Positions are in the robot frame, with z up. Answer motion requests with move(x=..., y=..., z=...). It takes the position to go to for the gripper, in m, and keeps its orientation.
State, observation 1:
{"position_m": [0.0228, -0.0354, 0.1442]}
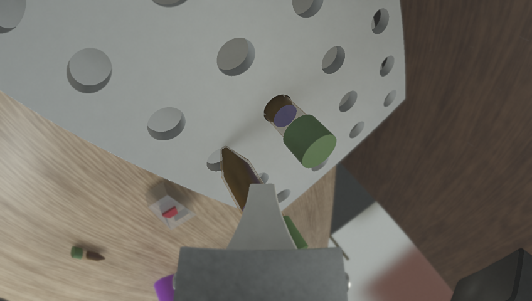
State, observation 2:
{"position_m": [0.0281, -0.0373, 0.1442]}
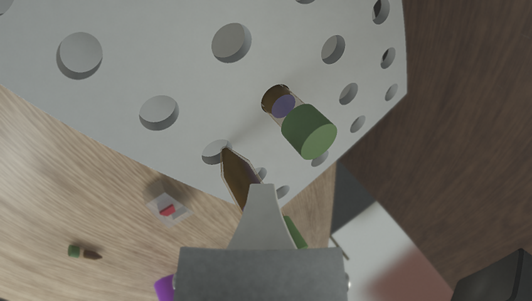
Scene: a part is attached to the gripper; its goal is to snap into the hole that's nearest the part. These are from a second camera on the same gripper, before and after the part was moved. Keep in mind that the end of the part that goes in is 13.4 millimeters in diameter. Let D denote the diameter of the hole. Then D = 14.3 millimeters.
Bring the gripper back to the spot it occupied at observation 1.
move(x=0.0228, y=-0.0354, z=0.1442)
